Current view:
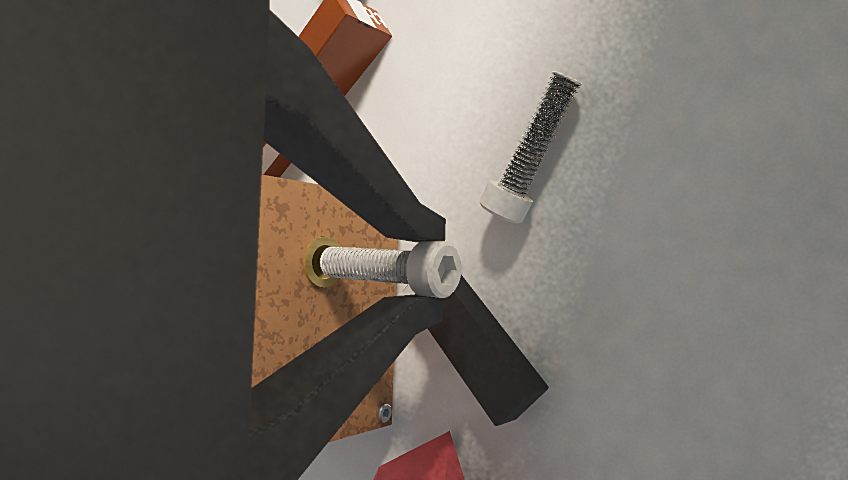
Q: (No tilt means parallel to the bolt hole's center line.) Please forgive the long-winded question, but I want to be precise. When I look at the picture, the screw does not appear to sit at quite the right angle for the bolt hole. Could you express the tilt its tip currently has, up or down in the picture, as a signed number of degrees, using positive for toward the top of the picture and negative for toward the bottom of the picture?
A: +2°
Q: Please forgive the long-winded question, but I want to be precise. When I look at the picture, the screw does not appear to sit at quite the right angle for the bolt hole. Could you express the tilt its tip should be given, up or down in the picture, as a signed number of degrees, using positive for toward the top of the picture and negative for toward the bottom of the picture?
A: -2°
